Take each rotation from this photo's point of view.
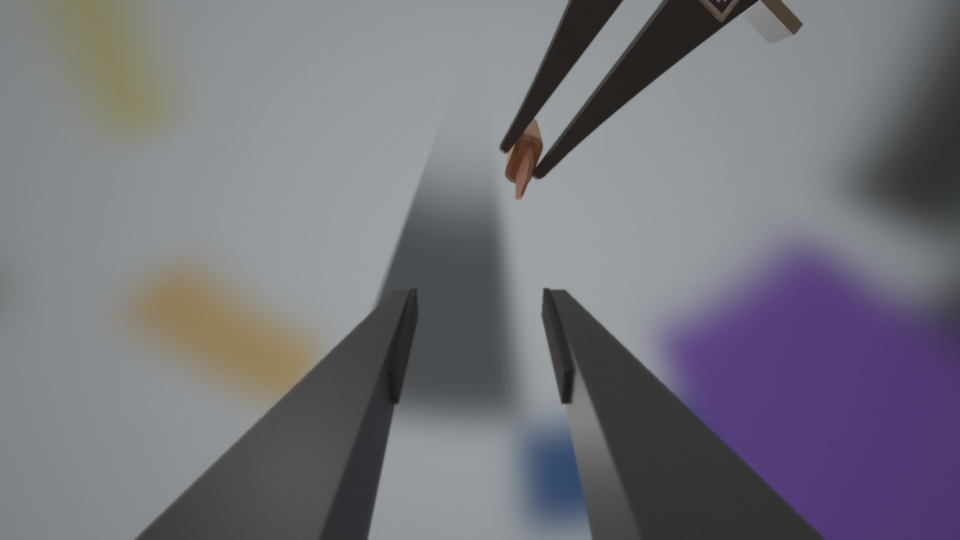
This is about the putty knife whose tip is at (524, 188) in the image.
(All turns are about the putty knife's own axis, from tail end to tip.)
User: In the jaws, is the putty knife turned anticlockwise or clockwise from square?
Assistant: anticlockwise
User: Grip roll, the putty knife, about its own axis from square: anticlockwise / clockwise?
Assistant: anticlockwise
